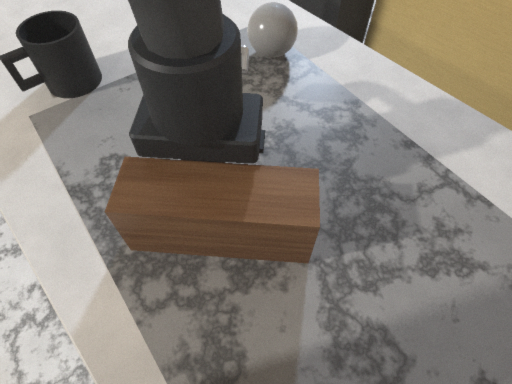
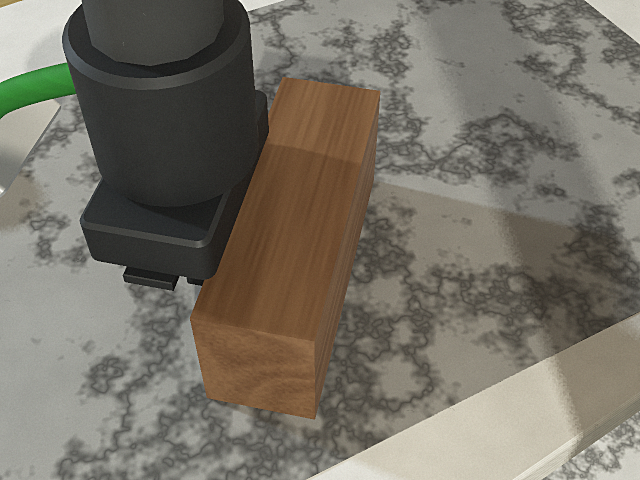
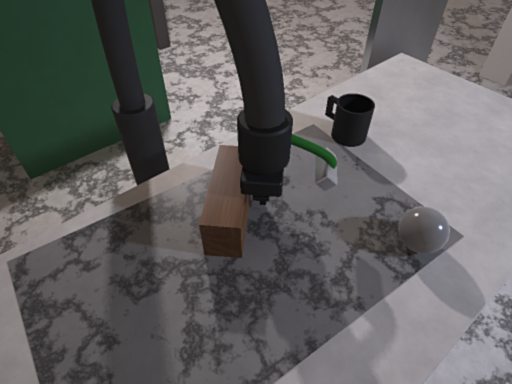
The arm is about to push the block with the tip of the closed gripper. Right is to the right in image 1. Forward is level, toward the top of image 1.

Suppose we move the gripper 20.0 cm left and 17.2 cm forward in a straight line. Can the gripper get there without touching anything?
No
